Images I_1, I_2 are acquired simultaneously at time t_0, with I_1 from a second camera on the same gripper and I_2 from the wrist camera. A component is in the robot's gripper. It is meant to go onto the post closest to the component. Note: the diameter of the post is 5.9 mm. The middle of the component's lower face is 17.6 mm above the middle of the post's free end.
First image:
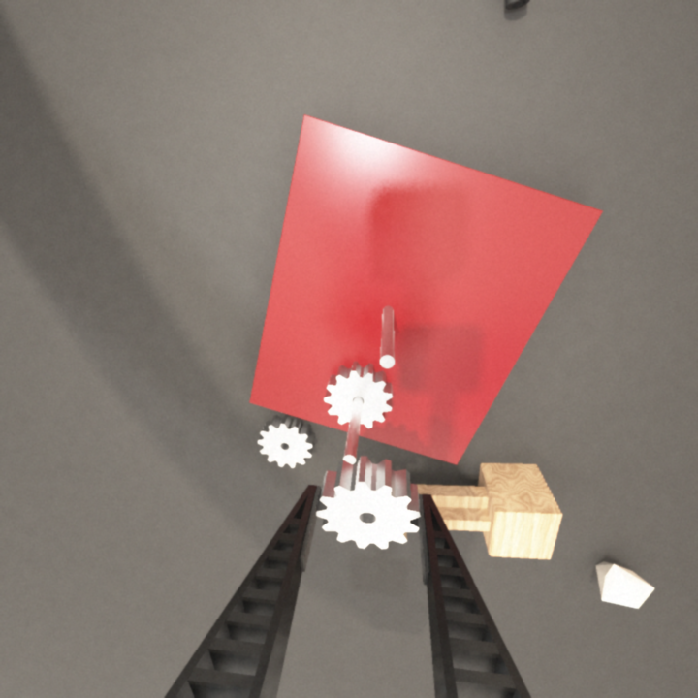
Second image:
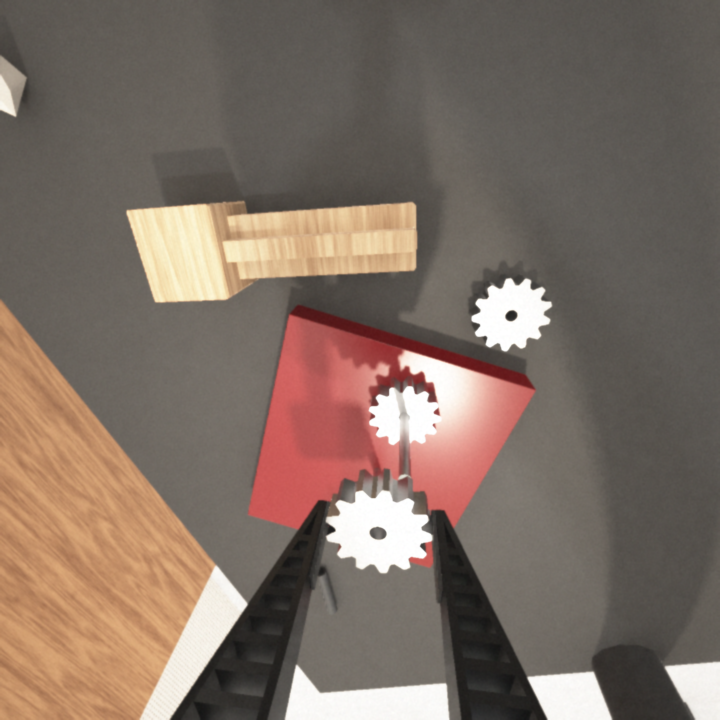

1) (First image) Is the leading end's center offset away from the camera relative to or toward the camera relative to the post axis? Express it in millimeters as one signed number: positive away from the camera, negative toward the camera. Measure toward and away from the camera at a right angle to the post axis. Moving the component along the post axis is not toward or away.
-1
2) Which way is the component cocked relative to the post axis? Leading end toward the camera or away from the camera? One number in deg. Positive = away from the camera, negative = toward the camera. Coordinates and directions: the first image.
-4
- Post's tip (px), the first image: [349, 459]
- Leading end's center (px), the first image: [369, 490]
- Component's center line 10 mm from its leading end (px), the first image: [368, 511]
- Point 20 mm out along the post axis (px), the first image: [344, 493]
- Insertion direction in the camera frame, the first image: [0.11, -0.43, 0.90]
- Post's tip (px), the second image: [404, 479]
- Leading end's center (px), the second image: [379, 508]
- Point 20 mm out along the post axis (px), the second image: [405, 515]
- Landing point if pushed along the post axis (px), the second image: [382, 478]
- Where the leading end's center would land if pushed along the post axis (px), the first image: [371, 461]
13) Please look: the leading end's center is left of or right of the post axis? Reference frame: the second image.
Left
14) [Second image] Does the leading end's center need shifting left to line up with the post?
No
